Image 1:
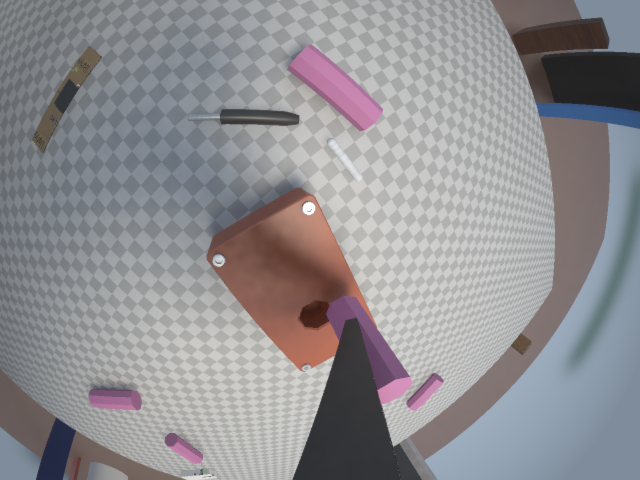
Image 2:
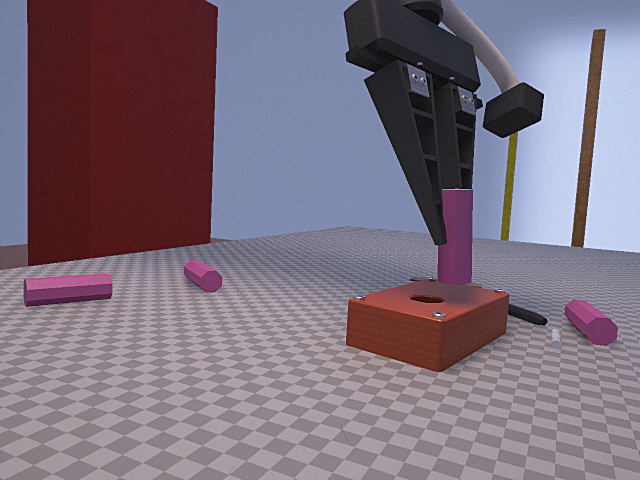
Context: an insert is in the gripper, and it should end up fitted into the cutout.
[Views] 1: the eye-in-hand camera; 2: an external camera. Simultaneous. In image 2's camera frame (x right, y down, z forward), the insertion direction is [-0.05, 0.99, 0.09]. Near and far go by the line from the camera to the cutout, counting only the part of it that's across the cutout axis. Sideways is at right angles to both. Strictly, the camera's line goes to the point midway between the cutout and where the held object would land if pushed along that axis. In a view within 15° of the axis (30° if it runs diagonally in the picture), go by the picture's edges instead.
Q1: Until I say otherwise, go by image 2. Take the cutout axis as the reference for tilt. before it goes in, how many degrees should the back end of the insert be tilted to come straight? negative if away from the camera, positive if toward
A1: -2.7°
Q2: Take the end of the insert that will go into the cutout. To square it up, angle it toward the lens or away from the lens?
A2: Toward the lens
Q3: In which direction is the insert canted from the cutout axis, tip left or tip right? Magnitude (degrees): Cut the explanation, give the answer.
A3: Right, 3.8 deg
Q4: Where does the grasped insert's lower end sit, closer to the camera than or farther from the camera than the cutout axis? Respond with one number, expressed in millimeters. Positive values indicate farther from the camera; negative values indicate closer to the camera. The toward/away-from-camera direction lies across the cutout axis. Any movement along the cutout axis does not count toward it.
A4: -1.8
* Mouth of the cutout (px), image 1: (316, 315)
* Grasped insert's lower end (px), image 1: (343, 309)
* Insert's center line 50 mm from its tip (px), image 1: (387, 384)
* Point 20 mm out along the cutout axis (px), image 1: (327, 337)
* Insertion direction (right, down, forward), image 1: [-0.29, -0.32, 0.90]
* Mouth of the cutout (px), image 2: (426, 298)
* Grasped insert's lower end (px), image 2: (454, 281)
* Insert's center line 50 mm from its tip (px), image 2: (455, 196)
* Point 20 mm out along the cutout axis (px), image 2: (429, 266)
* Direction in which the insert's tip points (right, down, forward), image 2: [0.02, 0.99, 0.12]
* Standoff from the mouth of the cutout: 12.4 mm
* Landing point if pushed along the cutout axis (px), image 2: (452, 302)
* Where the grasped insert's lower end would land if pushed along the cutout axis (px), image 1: (335, 297)
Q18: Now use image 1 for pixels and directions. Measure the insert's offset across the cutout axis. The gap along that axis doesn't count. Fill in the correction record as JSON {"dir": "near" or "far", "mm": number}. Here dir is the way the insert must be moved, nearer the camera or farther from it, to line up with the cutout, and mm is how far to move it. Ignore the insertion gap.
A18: {"dir": "far", "mm": 5.0}
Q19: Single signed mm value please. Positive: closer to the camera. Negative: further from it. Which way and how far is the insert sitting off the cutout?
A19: 5.0
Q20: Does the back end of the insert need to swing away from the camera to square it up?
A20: No
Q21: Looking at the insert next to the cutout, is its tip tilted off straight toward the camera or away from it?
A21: Its tip is tilted off toward the camera.
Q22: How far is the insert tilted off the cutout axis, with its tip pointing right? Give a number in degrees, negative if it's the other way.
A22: 2.2
